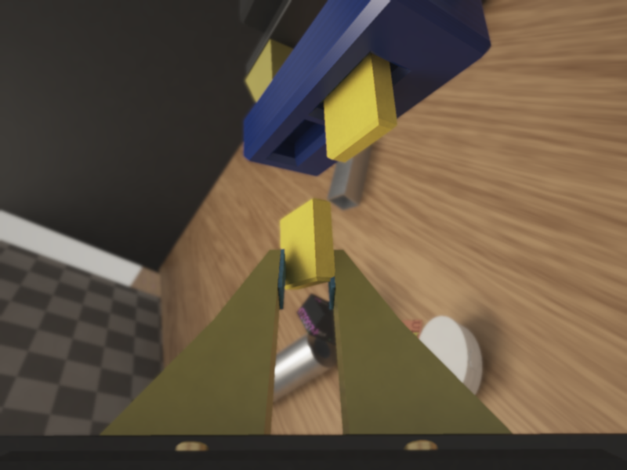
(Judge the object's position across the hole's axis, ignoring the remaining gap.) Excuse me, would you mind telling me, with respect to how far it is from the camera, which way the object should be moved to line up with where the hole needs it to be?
Farther from the camera

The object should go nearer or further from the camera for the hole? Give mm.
Further, 3 mm.

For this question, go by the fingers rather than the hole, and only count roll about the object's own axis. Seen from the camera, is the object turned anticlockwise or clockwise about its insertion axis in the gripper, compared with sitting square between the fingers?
Clockwise
